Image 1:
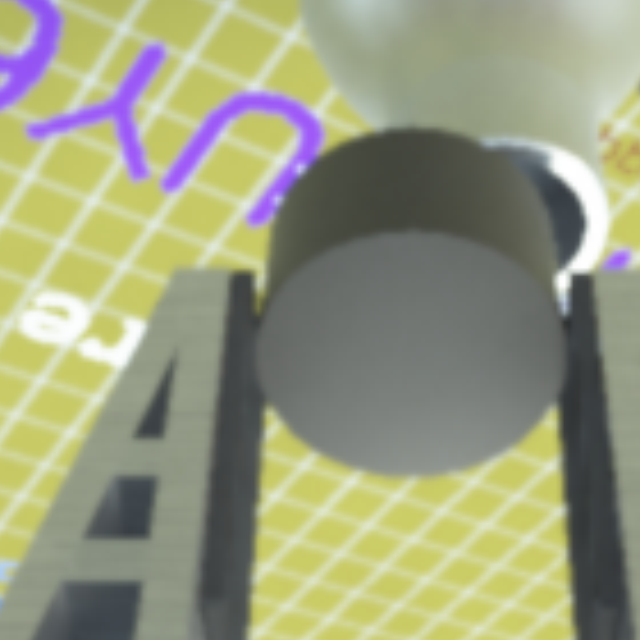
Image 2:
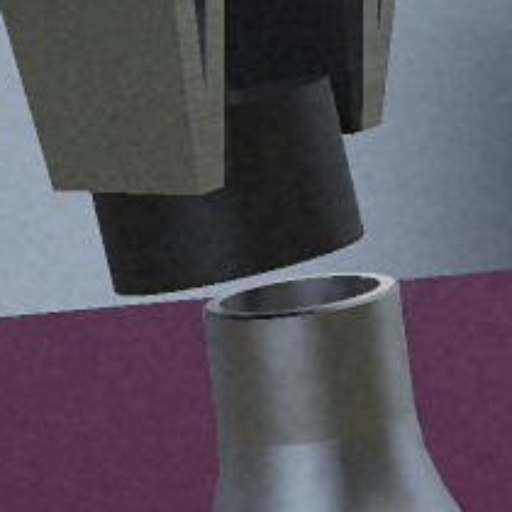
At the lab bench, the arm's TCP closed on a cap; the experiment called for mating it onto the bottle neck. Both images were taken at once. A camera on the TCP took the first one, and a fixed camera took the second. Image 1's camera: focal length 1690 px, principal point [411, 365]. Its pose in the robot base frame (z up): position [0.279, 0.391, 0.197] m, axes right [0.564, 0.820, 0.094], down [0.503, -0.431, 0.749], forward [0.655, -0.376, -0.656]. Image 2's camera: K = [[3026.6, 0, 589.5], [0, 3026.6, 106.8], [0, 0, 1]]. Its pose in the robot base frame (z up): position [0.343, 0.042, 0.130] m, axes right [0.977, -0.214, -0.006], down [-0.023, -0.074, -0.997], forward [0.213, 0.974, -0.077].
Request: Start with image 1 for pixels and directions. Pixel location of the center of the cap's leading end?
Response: [411, 249]

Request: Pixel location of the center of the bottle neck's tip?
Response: [499, 229]

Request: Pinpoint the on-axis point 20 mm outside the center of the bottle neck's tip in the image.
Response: [508, 383]

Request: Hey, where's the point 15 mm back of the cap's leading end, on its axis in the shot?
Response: [411, 352]

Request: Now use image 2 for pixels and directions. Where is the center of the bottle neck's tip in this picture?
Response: [300, 293]

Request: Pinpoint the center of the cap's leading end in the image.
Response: [240, 264]

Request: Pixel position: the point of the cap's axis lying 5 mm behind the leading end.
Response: [228, 215]

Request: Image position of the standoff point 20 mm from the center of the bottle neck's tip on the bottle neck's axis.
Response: [274, 98]

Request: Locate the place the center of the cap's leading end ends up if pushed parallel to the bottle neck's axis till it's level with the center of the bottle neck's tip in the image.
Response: [246, 312]

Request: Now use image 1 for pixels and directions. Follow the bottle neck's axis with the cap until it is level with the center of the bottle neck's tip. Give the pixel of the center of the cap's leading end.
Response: [411, 214]

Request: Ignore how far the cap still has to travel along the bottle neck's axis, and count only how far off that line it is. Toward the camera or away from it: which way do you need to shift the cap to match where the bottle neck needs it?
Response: Away

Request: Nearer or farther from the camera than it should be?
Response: nearer

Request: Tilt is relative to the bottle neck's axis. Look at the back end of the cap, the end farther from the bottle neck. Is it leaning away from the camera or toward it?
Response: Toward it

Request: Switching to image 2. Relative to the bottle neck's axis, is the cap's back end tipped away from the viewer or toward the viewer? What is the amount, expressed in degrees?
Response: Away, 3°

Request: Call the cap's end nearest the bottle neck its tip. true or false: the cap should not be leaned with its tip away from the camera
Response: false
